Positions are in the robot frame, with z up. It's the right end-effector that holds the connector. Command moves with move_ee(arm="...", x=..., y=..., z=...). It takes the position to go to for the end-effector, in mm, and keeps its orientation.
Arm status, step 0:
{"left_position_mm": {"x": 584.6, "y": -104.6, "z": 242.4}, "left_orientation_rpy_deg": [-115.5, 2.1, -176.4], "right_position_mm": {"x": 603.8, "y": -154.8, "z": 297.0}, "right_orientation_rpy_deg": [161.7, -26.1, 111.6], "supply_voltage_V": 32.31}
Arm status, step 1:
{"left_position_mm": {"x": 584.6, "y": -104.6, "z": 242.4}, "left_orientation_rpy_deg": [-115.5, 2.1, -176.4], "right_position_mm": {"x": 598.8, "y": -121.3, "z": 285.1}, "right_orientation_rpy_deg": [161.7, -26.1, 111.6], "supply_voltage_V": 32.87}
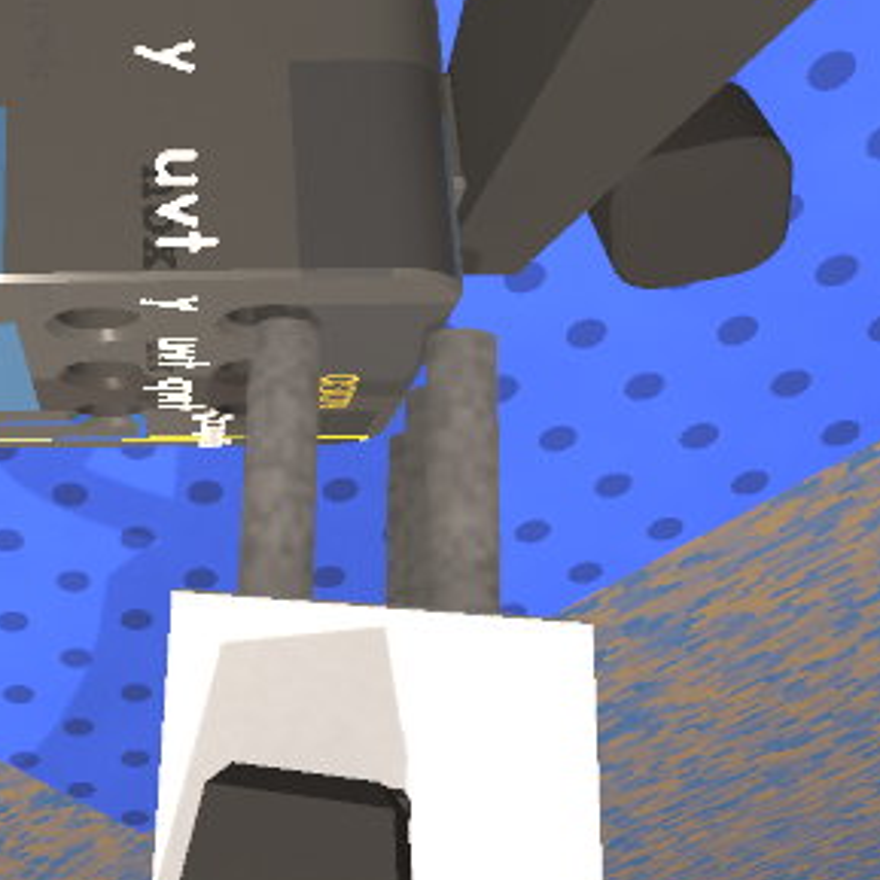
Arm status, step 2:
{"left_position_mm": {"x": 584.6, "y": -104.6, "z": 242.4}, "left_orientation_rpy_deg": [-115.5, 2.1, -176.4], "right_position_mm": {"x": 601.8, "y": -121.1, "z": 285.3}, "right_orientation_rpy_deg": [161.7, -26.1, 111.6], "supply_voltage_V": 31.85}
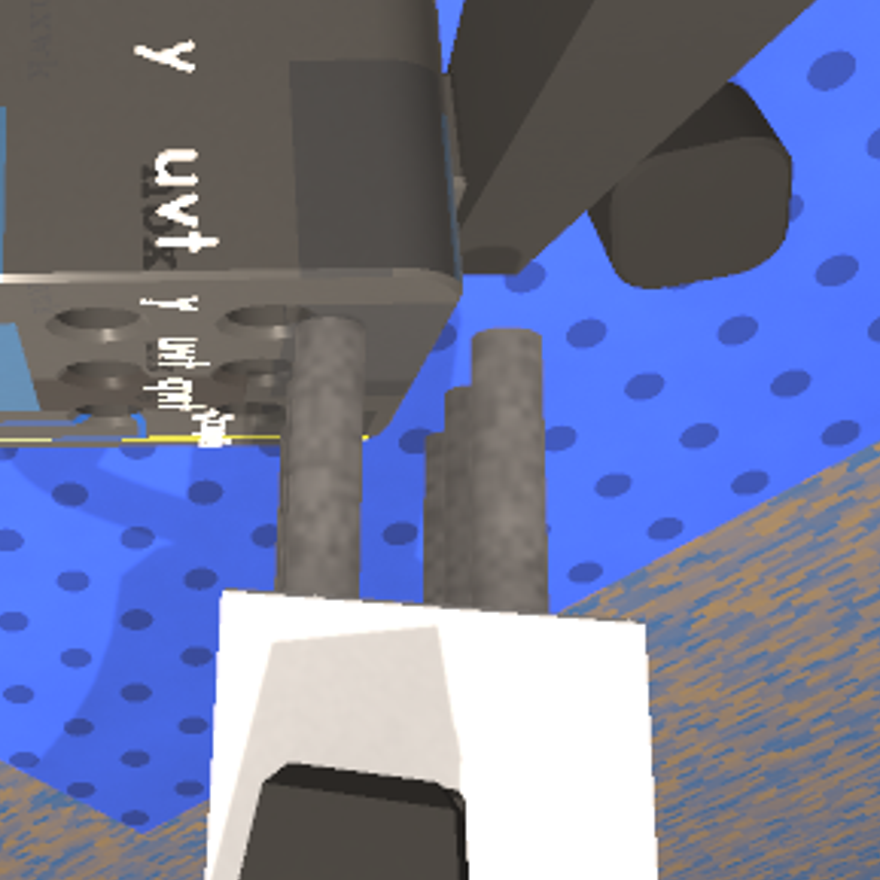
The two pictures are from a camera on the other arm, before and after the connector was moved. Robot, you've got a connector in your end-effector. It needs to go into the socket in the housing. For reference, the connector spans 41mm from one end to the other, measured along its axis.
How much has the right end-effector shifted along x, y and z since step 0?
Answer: {"x": -2.0, "y": 33.7, "z": -11.7}

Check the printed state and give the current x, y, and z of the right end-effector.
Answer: {"x": 601.8, "y": -121.1, "z": 285.3}
